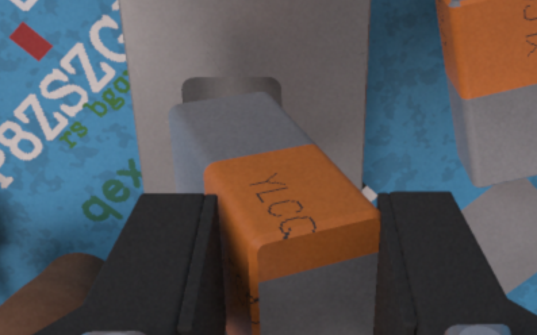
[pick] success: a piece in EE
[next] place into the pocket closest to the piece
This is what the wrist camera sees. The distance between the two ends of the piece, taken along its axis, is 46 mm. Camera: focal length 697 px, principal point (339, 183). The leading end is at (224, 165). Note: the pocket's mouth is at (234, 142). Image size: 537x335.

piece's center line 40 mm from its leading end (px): (302, 284)
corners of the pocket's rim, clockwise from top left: (180, 77), (281, 76), (283, 200), (192, 202)
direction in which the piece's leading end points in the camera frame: [-0.42, -0.46, 0.78]
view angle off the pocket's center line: 26.8 deg
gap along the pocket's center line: 2.0 cm
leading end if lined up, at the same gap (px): (230, 187)
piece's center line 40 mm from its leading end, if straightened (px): (207, 298)
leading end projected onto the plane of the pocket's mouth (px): (229, 122)

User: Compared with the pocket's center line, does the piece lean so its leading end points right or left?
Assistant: left

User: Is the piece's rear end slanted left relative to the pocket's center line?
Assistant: no

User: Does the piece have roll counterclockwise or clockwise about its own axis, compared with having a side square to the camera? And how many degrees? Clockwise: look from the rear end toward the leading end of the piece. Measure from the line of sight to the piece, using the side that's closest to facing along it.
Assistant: clockwise, 25.5 deg

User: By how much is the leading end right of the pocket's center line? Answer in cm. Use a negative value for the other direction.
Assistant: -0.2

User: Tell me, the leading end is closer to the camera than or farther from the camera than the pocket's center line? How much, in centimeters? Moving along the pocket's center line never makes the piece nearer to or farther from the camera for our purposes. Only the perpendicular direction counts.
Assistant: closer, 0.5 cm

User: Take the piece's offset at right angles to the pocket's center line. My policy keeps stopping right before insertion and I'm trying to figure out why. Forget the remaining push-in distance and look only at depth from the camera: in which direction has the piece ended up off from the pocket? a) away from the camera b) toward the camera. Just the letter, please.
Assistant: b
